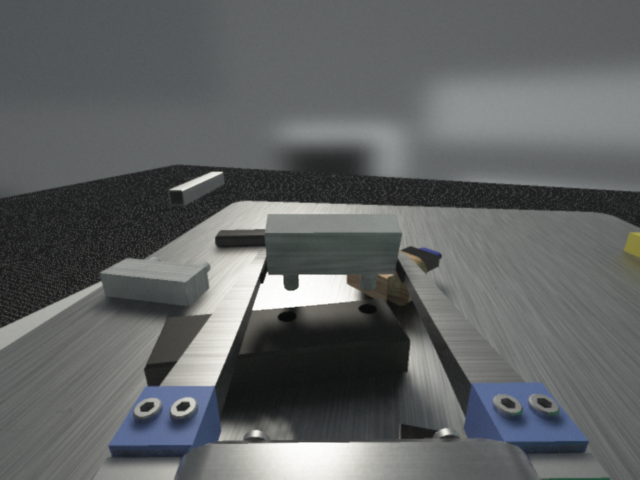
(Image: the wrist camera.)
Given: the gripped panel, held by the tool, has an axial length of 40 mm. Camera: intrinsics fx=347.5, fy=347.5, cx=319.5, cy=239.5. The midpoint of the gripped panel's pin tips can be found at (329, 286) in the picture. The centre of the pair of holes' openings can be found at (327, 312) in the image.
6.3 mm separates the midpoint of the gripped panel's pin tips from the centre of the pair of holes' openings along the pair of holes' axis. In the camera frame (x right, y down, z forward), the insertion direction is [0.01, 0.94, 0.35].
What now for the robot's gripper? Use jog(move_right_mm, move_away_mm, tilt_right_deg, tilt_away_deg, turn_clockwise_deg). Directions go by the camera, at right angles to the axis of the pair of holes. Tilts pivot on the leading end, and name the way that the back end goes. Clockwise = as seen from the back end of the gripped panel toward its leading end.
jog(-0.8, -15.5, -2, 15, -7)

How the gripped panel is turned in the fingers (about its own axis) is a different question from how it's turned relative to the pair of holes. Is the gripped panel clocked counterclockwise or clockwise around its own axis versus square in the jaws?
Counterclockwise
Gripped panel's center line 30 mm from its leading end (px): (331, 240)
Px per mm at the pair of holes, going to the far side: 1.1
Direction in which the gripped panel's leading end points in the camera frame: [-0.02, 0.82, 0.58]
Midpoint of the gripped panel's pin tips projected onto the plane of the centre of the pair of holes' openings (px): (329, 296)
